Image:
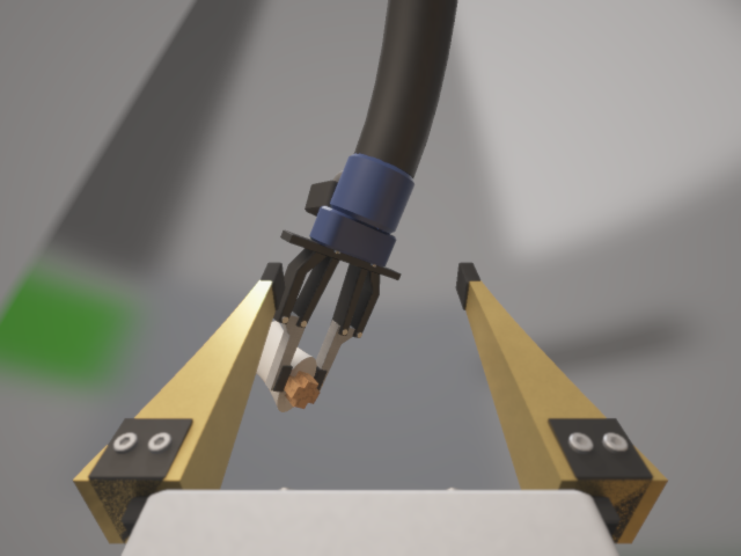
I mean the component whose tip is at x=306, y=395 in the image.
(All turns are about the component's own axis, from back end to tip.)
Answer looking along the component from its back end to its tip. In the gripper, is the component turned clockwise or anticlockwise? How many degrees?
9 degrees anticlockwise
